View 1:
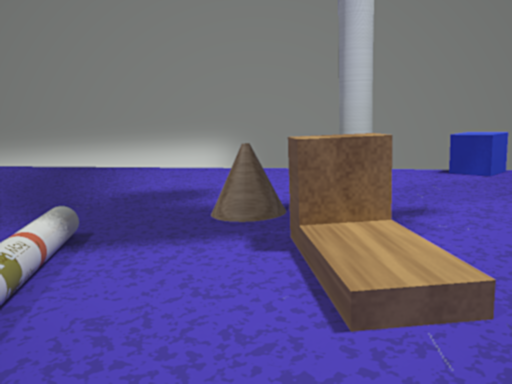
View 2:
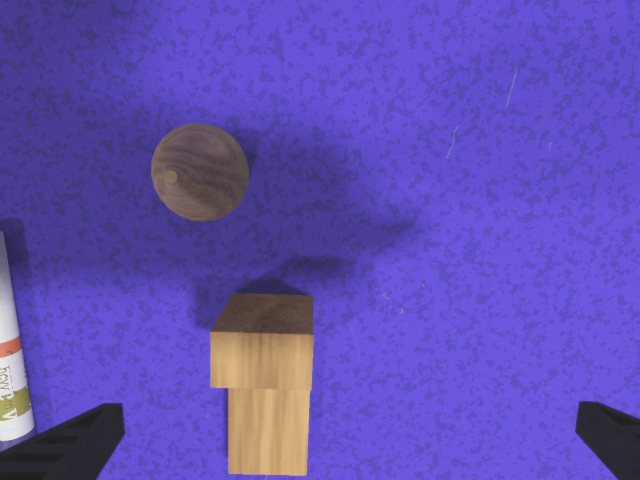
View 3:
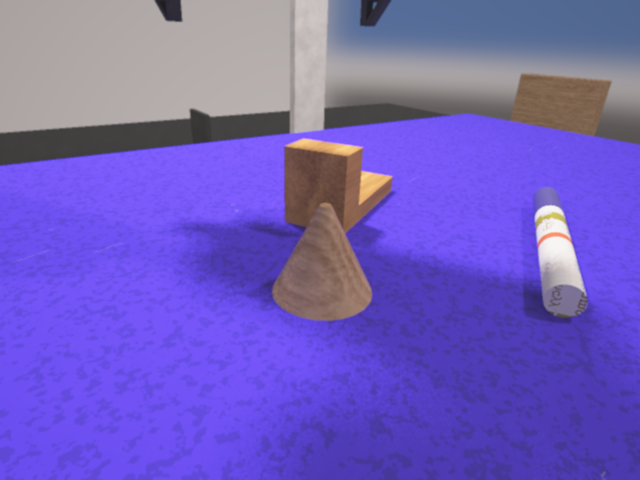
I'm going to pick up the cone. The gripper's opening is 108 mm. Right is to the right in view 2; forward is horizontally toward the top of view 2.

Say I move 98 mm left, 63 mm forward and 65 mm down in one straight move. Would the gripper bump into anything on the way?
No.
